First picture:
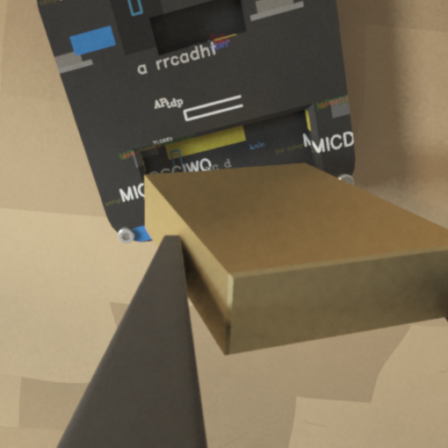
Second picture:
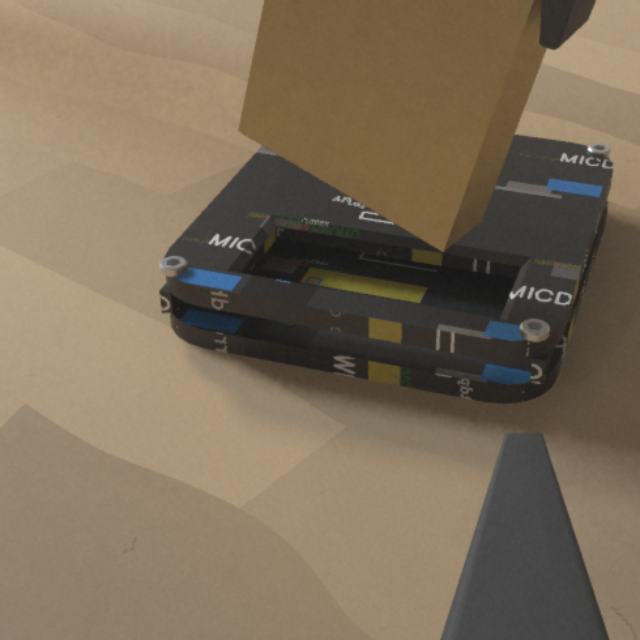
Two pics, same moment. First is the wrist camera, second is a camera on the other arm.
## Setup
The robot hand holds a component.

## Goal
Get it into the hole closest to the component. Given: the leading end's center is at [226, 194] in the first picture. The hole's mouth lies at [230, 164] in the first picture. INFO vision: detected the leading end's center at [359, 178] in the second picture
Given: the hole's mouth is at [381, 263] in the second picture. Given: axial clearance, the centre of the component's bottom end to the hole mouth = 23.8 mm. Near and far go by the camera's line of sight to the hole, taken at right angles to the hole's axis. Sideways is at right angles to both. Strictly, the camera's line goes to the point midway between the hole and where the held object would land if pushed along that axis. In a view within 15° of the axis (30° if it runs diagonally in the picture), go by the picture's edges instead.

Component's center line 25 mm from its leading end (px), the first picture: [257, 219]
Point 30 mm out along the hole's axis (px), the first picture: [241, 189]
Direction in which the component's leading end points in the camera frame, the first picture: [-0.26, -0.33, 0.91]
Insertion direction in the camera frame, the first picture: [-0.01, -0.37, 0.93]
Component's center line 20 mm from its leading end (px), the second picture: [380, 104]
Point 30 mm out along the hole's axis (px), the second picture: [383, 151]
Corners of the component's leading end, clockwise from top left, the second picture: [241, 133], [284, 111], [476, 222], [441, 251]
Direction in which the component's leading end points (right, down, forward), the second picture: [-0.25, 0.72, 0.65]
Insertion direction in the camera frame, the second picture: [-0.02, 0.81, 0.59]
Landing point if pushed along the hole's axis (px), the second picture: [358, 265]
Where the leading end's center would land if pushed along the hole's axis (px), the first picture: [218, 173]
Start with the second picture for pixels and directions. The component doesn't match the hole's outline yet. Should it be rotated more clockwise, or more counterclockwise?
It should be rotated more counterclockwise.
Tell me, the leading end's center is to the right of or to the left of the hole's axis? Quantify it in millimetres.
Left, 5.6 mm
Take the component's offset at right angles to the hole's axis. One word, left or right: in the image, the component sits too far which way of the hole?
left
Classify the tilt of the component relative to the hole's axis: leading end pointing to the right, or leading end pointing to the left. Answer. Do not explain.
Left
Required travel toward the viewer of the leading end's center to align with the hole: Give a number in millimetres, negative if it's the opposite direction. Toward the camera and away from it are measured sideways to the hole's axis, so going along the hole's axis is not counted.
-1.1
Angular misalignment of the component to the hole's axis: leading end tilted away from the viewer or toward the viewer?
Away
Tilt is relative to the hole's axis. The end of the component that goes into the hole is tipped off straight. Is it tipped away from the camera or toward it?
away
